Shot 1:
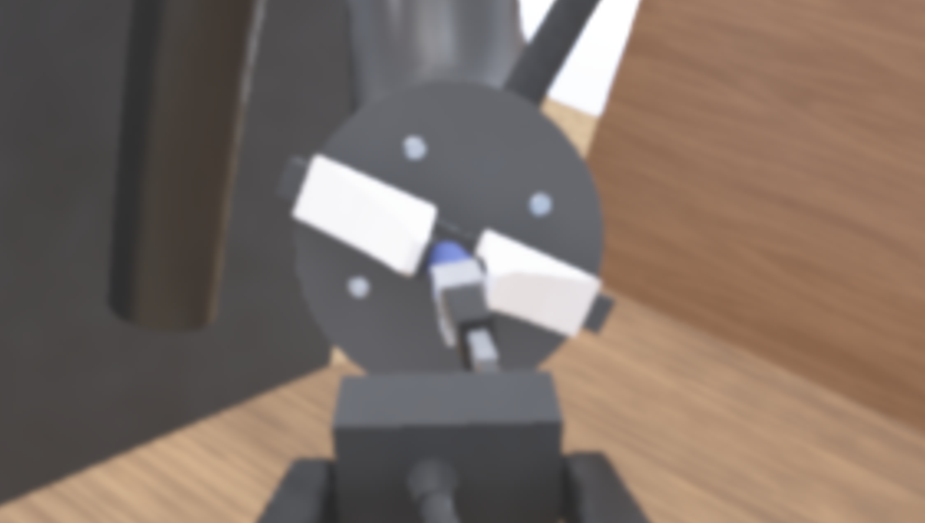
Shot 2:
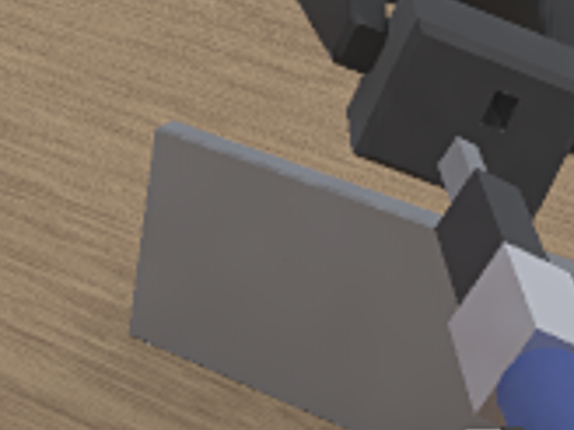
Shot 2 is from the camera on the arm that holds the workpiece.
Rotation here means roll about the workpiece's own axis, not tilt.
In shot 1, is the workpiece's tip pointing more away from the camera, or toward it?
Toward
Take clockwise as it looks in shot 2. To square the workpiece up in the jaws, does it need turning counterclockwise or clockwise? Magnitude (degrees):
Counterclockwise, 32°
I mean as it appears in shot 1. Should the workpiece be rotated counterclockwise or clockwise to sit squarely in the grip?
Clockwise
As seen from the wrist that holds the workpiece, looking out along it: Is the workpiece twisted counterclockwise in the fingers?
No
